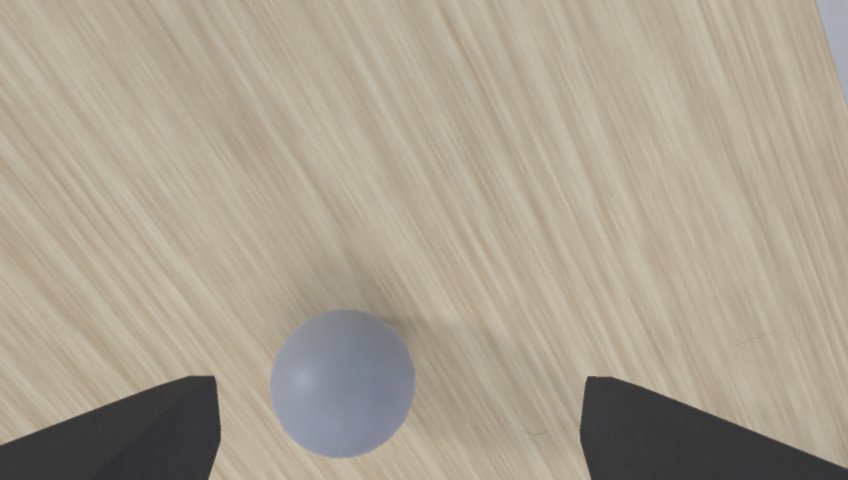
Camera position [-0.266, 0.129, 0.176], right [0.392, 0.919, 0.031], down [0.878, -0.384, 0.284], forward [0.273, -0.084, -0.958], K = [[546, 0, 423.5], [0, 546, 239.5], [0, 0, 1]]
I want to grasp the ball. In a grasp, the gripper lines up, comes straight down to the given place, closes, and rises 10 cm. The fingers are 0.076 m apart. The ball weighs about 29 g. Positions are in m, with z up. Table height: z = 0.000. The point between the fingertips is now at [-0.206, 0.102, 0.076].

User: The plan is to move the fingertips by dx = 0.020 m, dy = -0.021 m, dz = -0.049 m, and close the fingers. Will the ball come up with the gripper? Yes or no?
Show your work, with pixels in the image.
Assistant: Open fingertips: [243, 391] and [491, 391]
Their height above the table: 0.028 m
Way in: clear.
The fingers overlap it by 0.018 m from their tips.
Width at the pads: 0.043 m
Once gripped, the pads press on it about 10° from head-on.
Weight: about 29 g
Center of mass: [344, 381], 0.000 m horizontally from the middle of where it's gripped
The pads can hold that.
Answer: Yes

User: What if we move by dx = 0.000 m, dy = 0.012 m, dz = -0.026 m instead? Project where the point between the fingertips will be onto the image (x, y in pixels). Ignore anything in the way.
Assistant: [448, 329]
